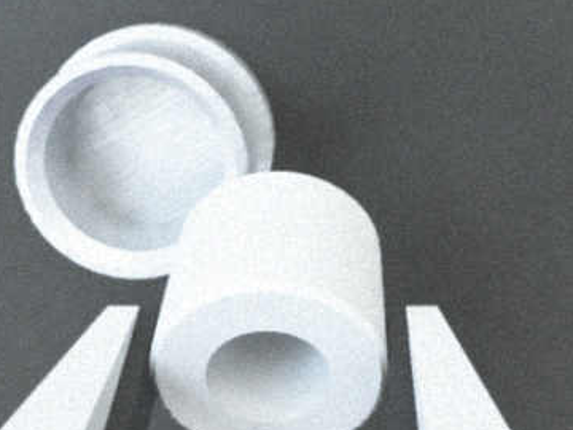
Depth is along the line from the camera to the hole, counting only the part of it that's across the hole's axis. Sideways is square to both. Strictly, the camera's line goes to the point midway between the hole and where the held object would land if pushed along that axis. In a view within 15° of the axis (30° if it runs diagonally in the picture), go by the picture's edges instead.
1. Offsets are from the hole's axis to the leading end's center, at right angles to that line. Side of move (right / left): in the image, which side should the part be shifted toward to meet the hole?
Left
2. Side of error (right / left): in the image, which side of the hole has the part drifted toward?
Right
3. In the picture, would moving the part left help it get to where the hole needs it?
Yes
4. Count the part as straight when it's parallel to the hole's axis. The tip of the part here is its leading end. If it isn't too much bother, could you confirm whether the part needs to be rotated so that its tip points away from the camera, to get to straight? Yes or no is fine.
Yes
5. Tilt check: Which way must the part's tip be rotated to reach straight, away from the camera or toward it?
The tip must be rotated 14.6° away from the camera.
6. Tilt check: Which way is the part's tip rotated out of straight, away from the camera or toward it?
The tip is rotated 14.6° toward the camera.
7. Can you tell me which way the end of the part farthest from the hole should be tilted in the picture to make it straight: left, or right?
Left
